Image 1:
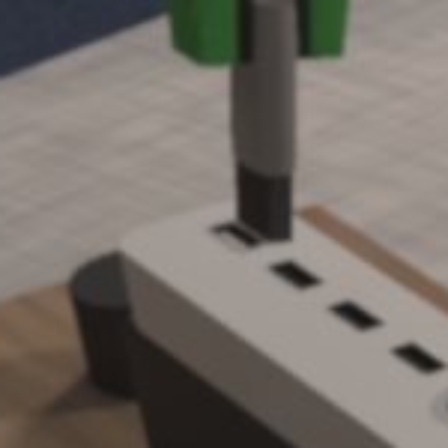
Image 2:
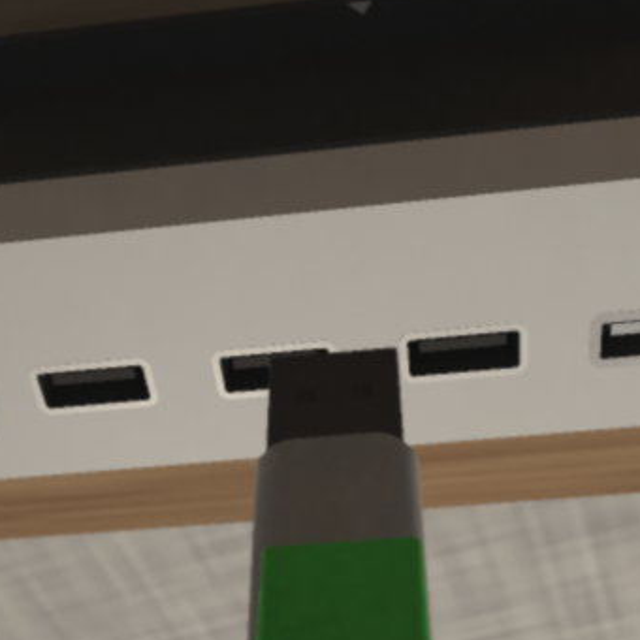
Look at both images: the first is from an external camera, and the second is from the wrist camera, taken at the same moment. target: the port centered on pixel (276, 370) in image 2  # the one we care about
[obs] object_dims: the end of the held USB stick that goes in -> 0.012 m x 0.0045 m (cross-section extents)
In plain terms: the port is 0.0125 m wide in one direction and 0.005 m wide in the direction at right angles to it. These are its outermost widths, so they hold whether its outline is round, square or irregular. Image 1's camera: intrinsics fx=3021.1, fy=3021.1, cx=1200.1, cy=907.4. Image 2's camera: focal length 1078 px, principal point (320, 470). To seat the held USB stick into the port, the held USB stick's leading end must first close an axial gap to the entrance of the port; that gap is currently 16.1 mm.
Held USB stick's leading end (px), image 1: (264, 231)
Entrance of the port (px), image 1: (355, 316)
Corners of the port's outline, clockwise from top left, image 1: (324, 307), (350, 299), (386, 324), (361, 332)
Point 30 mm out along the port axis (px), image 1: (327, 153)
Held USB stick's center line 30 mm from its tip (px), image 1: (263, 57)
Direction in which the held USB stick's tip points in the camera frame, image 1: [-0.15, 0.85, 0.51]
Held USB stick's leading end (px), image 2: (335, 367)
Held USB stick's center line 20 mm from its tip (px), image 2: (337, 535)
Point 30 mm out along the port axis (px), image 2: (260, 551)
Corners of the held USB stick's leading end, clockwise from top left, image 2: (269, 355), (397, 344), (400, 379), (276, 389)
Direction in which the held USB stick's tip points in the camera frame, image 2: [0.00, -0.76, 0.65]
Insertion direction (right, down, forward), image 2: [0.02, -0.62, 0.78]
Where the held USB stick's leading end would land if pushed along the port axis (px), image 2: (336, 284)
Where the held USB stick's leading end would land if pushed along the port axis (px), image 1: (280, 317)
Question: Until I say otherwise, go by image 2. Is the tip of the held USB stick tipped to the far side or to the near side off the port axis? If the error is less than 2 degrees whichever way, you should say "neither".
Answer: Near side
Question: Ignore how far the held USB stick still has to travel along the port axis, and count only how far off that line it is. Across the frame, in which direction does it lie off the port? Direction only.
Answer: right
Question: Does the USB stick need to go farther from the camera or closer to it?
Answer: Farther from the camera, by 11.3 mm.
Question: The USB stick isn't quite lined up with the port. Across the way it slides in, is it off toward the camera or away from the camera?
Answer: toward
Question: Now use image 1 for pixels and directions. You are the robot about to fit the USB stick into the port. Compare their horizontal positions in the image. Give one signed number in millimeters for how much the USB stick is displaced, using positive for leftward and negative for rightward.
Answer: +12.5 mm
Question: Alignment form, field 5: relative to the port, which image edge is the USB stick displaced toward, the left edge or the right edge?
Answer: Left edge
